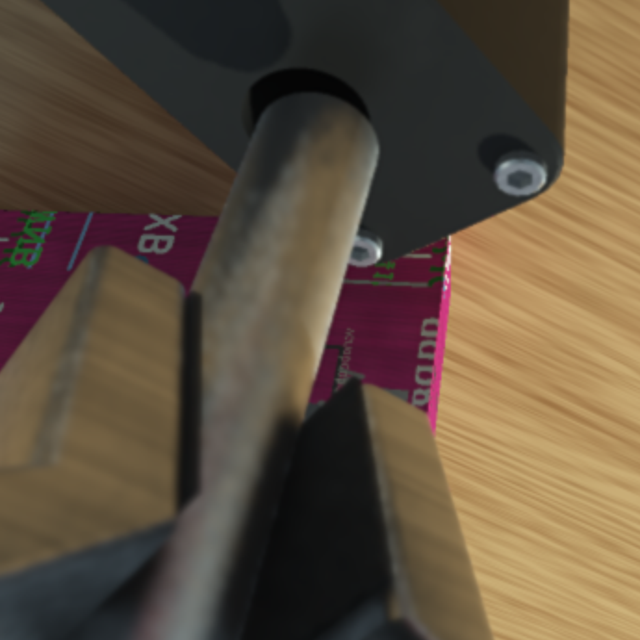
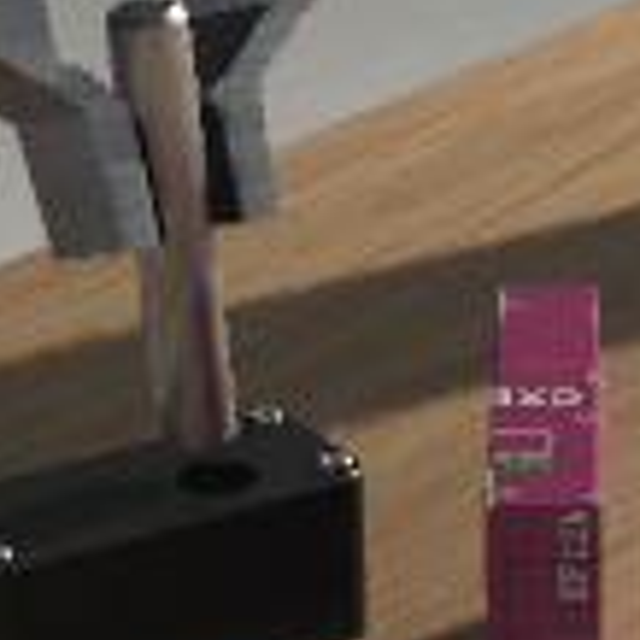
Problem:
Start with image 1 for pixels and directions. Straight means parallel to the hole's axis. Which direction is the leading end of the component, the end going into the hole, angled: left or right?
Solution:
right
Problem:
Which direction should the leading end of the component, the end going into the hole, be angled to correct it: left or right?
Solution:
left
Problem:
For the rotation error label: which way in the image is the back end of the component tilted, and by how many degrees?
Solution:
Left, 4°
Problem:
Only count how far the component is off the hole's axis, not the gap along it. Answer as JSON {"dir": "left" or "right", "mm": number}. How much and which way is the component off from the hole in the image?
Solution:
{"dir": "right", "mm": 2.0}
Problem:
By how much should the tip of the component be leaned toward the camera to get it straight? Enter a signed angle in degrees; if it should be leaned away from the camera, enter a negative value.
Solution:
2°
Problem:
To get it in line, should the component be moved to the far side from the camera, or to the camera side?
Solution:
To the far side from the camera, 3.5 mm.
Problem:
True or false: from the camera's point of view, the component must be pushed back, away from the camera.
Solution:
True
